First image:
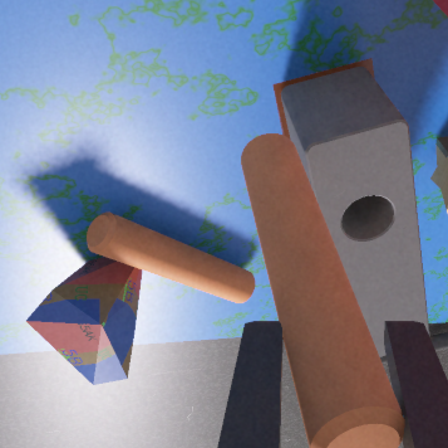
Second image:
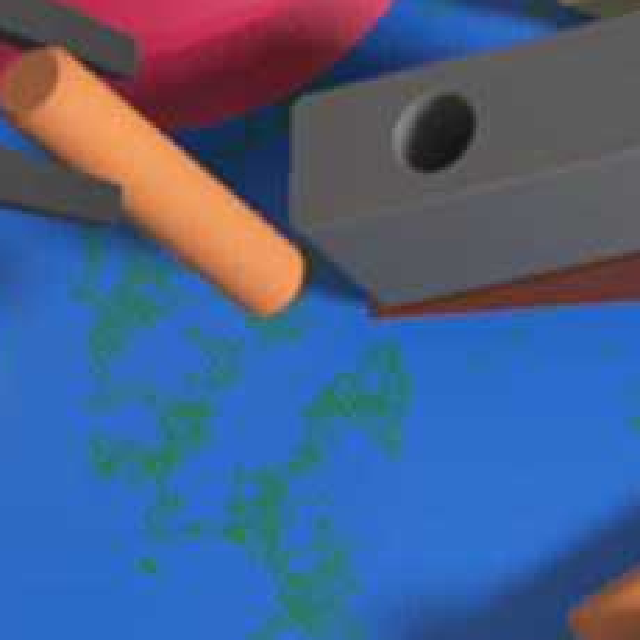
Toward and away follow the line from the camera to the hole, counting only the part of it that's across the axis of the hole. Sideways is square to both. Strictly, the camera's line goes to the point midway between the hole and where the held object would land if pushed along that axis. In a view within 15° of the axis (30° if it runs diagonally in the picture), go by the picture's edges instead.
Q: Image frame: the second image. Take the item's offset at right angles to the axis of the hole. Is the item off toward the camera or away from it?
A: away

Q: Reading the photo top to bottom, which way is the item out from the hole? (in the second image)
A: Toward the bottom

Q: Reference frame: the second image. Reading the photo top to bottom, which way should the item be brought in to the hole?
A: Toward the top

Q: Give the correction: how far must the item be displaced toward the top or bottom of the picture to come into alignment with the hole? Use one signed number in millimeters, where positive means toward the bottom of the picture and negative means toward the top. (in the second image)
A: -40 mm
